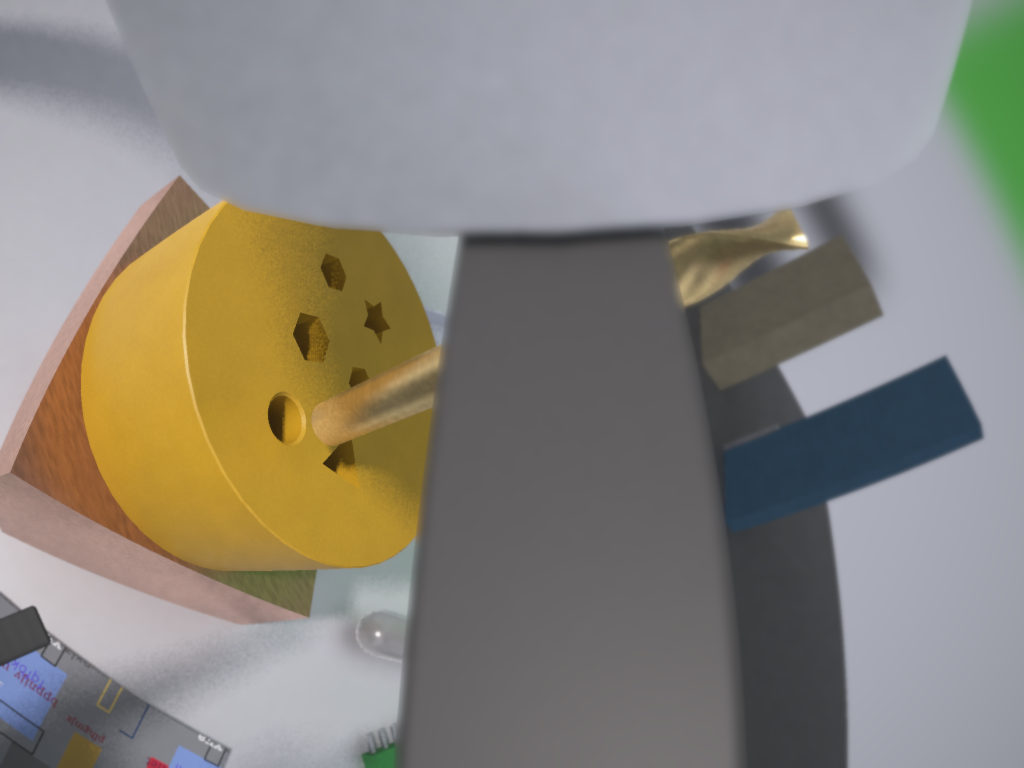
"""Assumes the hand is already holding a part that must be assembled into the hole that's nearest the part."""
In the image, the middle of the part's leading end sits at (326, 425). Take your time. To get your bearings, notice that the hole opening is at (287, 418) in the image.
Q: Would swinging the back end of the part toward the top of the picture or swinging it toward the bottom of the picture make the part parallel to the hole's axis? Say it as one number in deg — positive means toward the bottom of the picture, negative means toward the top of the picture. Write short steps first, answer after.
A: Leading end at (326, 425)
50 mm back along its center line: (501, 348)
If it were straight, that would be at (527, 377)
The difference has a component of 34.2 px toward the top of the picture
At about 5.43 px/mm, that's 34.2 / 5.43 = 6.3 mm
Its back end leans asin(6.3 / 50) = 7° that way, so its leading end points toward the bottom of the picture
Final answer: 7

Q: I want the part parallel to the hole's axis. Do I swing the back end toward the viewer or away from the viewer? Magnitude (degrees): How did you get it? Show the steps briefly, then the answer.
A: If it were straight, the part would be seen about 50° from end-on
It's seen about 42° from end-on
Its back end leans 50 - 42 = 8° toward the viewer, so its leading end points away from the viewer
Final answer: 8 degrees away

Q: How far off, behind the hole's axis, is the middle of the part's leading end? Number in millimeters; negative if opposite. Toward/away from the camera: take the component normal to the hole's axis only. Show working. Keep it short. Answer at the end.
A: Leading end at (326, 425), hole at (287, 418)
Gap along the axis ≈ 8.2 mm
Pushed straight in, it lands at (301, 431)
Its miss has a component of 10.8 px away from the viewer
Scale that way ≈ 2.82 px/mm
Offset = 10.8 / 2.82 = 3.8 mm
Final answer: 3.8

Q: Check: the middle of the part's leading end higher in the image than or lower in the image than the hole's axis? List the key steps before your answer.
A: Leading end at (326, 425), hole at (287, 418)
Gap along the axis ≈ 8.2 mm
Pushed straight in, it lands at (301, 431)
Its miss has a component of 15.4 px toward the bottom of the picture
Scale that way ≈ 4.24 px/mm
Offset = 15.4 / 4.24 = 3.6 mm
Final answer: lower

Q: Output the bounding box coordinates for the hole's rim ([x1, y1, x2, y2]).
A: [270, 394, 304, 442]

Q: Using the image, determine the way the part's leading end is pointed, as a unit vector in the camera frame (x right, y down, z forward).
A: [-0.82, 0.32, 0.48]
